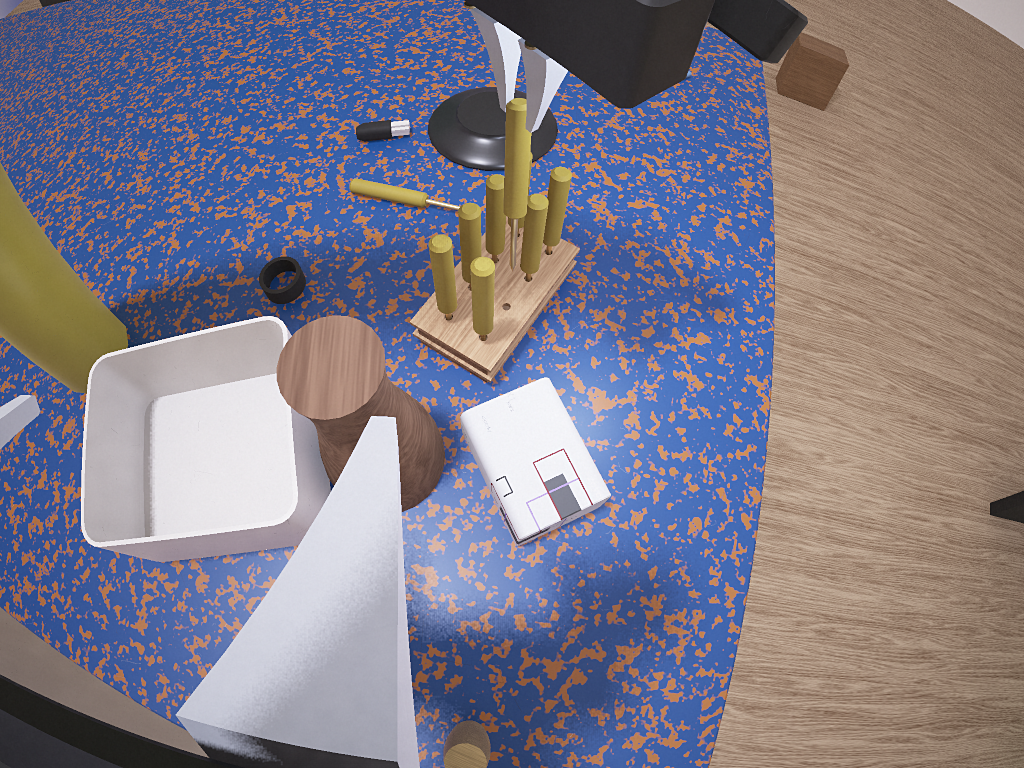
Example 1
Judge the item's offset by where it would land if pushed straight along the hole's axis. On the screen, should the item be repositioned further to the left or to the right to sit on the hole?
It should be repositioned further to the left.
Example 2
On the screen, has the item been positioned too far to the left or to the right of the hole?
It has been positioned too far to the right.
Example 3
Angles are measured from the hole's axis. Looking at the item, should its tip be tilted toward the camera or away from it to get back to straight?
away
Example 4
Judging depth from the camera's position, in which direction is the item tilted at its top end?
Away from the camera's position
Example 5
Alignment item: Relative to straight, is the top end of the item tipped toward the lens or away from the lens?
The top end is tipped 13.9° away from the lens.
